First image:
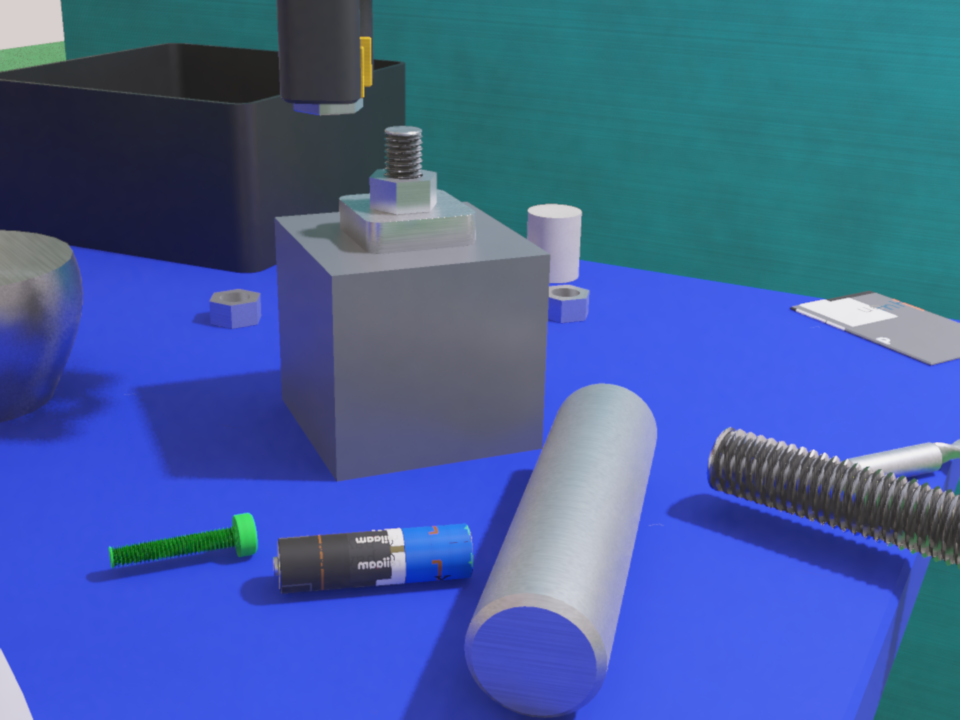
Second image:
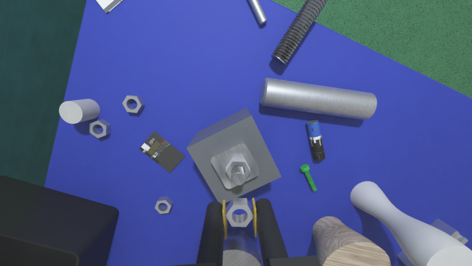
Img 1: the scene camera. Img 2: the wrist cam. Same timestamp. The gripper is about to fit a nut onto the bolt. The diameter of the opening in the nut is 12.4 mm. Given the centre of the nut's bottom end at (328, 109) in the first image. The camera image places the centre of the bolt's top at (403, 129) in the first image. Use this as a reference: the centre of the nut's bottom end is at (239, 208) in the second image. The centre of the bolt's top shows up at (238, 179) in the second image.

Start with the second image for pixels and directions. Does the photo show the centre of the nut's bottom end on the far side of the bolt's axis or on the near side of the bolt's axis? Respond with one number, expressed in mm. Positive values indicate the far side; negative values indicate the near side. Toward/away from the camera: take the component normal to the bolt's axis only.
23
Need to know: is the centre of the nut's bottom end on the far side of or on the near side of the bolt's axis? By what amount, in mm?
Far side, 23 mm
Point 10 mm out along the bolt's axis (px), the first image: (403, 96)
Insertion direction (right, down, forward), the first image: [-0.02, 0.93, 0.36]
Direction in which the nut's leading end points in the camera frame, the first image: [-0.02, 0.93, 0.36]
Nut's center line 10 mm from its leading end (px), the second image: (239, 215)
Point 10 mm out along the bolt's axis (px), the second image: (239, 185)
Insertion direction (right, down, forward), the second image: [-0.02, -0.24, 0.97]
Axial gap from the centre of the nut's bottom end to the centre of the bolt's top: 6 mm
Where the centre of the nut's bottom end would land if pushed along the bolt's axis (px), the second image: (238, 204)
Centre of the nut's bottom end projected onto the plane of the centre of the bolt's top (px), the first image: (329, 127)
